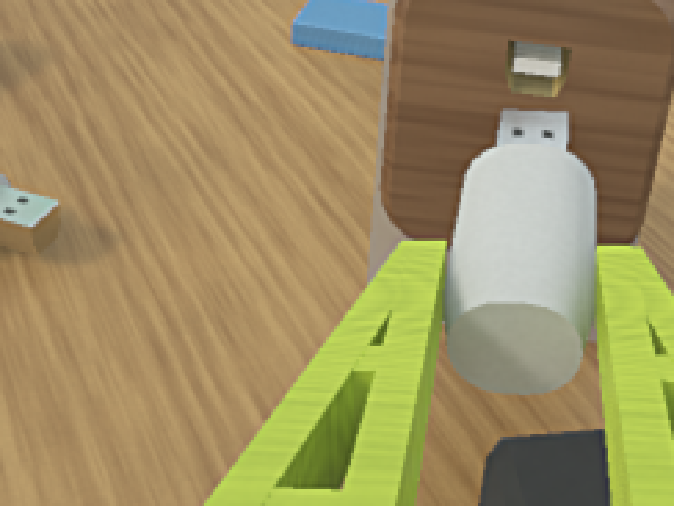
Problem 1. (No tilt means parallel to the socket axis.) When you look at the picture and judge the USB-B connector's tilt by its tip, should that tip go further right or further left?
The tip should go further left.
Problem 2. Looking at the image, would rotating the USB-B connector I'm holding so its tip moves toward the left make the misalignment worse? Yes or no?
No
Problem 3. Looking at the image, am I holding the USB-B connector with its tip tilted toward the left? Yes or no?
No
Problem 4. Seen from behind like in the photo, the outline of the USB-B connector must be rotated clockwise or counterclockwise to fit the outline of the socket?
clockwise
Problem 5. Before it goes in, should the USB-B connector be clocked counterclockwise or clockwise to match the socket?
clockwise
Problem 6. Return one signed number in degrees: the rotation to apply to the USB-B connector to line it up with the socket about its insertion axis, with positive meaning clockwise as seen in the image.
6
